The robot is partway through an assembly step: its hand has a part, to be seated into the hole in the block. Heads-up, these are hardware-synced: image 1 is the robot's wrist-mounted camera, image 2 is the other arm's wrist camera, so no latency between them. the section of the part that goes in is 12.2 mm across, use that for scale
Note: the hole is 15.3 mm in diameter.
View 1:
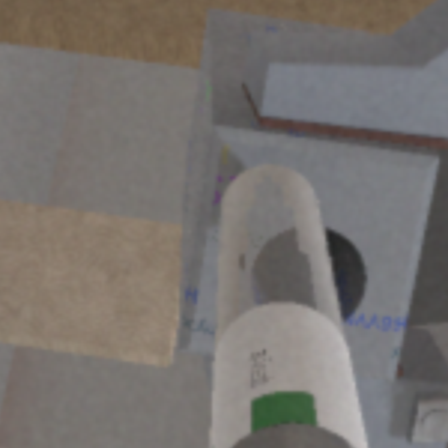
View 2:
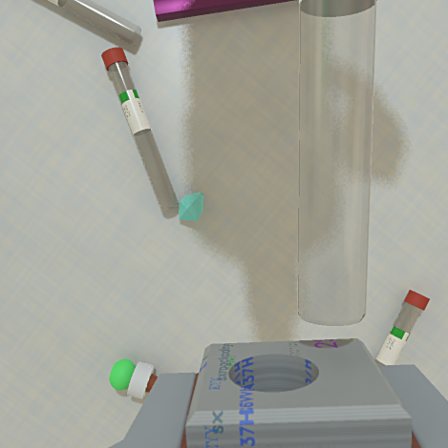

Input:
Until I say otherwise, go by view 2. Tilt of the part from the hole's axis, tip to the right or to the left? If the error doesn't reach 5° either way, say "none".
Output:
none

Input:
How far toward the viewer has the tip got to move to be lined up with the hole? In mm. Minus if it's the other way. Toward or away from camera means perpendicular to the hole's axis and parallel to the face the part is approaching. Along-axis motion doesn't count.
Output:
8

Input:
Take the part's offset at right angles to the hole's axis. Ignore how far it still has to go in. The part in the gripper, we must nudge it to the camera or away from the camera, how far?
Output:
To the camera, 8 mm.

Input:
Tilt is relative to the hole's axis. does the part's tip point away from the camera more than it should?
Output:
no
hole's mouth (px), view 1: [308, 280]
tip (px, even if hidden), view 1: [269, 210]
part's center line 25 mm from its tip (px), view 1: [274, 272]
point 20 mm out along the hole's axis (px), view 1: [320, 339]
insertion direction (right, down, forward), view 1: [0.00, -0.30, 0.96]
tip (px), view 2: [331, 317]
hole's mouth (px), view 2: [273, 371]
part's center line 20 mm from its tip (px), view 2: [333, 205]
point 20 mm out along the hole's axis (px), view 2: [269, 255]
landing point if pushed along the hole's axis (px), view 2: [331, 352]
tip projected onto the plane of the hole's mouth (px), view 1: [267, 193]

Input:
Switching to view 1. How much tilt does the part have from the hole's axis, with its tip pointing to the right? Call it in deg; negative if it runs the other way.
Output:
1.0

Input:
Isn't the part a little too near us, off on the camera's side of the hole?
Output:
Yes
